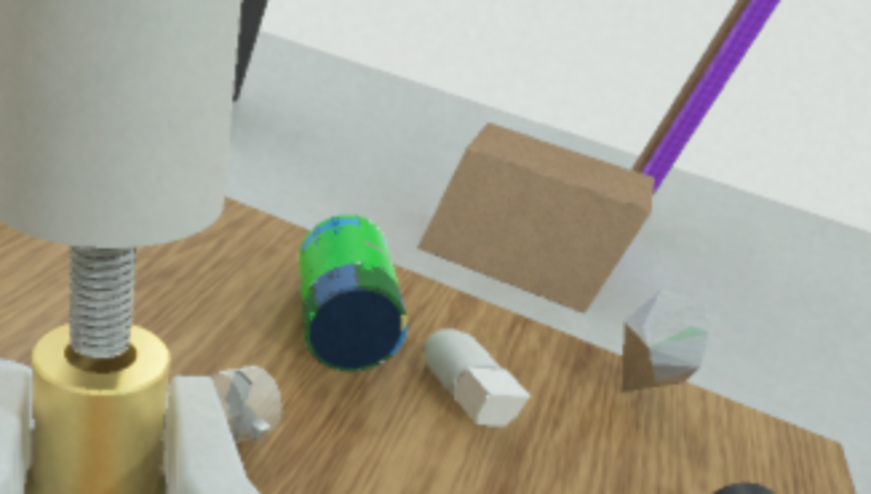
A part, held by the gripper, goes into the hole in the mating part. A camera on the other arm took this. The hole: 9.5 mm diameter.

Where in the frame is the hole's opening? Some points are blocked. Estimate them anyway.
(100, 353)
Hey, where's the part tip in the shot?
(99, 343)
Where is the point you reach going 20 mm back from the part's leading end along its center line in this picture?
(105, 188)
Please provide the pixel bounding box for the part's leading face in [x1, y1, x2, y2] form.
[69, 327, 129, 359]
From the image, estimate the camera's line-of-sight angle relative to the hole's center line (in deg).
58.3
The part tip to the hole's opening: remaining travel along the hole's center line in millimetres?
1.2 mm
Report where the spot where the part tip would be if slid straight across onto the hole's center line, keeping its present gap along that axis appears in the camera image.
(101, 345)
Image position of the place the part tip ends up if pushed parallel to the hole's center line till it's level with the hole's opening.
(99, 350)
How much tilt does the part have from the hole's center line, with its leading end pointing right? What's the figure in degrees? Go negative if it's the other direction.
0.0
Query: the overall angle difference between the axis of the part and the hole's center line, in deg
0.1
